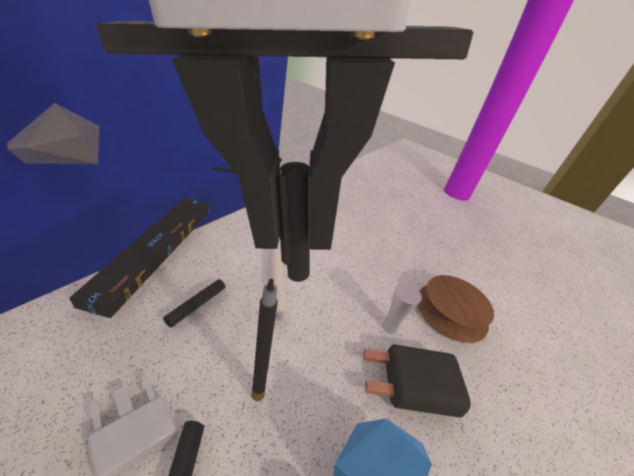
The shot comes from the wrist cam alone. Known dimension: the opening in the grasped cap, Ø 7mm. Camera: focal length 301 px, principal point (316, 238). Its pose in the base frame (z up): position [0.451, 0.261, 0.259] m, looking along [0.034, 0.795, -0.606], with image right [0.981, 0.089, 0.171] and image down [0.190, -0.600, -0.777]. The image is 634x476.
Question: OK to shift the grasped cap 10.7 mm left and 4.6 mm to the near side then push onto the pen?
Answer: No. Tilt the grasped cap's rear end 9° right, pivoting on its bottom. Then make that move, and guide it straight on.

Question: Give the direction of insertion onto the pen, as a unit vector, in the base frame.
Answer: [0.00, 0.00, -1.00]

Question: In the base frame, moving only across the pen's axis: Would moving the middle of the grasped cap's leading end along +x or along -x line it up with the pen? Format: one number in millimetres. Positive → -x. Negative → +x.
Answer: 10.4

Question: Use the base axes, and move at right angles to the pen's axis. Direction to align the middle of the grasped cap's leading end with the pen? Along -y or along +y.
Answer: -y

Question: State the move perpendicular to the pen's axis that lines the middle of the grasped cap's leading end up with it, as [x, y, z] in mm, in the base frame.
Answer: [-10.4, -5.3, 0.0]

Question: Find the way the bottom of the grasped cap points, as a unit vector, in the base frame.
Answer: [0.16, 0.01, -0.99]

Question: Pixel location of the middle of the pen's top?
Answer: (271, 280)

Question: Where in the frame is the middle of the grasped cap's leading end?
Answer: (298, 274)

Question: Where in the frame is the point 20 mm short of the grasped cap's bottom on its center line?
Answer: (297, 236)

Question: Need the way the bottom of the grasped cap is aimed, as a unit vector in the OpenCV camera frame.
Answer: [-0.01, 0.79, 0.61]

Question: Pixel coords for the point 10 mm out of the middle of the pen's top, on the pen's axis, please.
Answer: (273, 262)

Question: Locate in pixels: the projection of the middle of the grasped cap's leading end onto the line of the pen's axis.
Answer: (271, 278)

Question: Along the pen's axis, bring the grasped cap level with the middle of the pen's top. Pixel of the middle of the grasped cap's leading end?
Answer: (298, 275)
